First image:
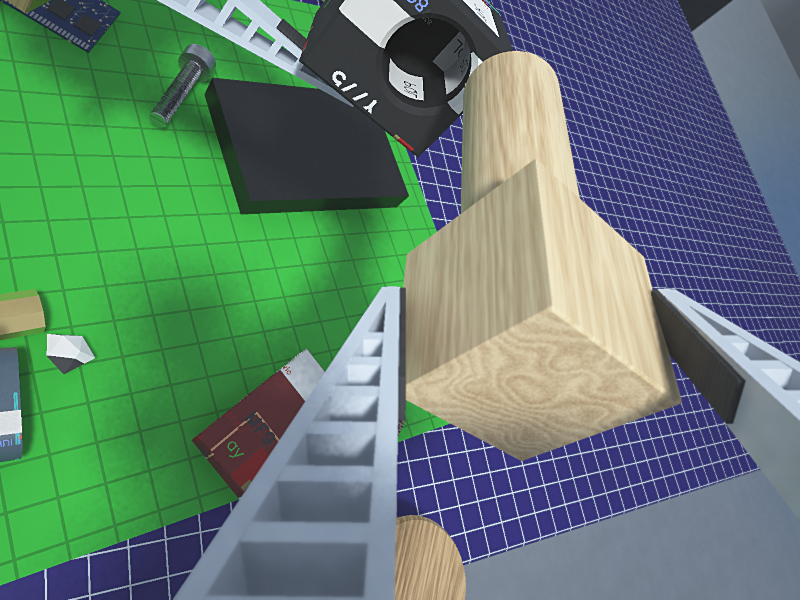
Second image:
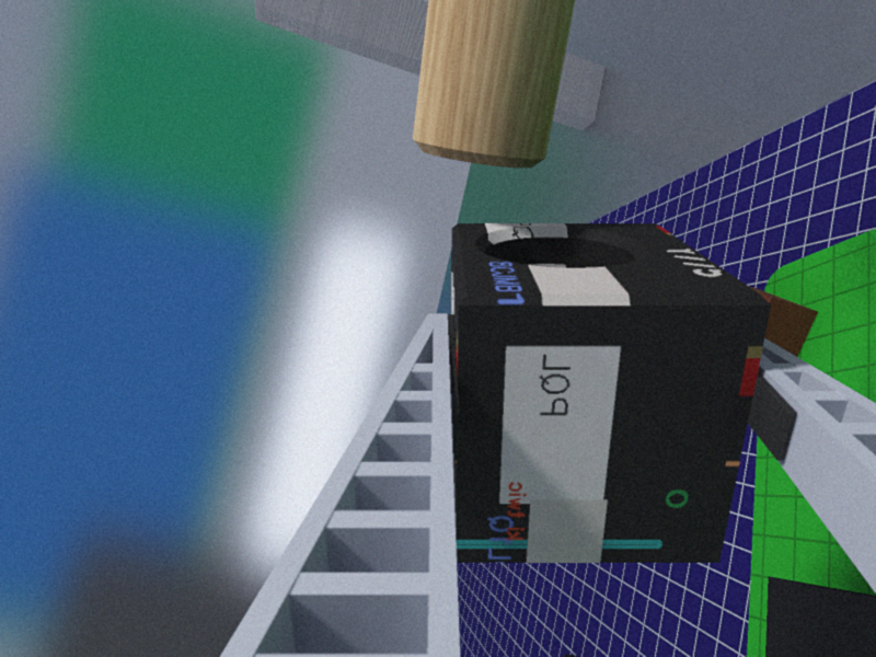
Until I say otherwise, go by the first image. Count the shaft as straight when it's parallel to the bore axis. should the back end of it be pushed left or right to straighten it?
right
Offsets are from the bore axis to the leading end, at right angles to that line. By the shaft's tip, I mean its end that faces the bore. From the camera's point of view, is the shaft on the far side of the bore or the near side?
The far side
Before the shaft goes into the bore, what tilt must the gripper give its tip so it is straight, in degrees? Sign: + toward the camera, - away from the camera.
-5.4°
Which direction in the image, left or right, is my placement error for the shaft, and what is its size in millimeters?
Right, 22 mm
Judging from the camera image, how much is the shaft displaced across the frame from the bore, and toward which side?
22 mm toward the right
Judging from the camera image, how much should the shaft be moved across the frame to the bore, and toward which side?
22 mm toward the left
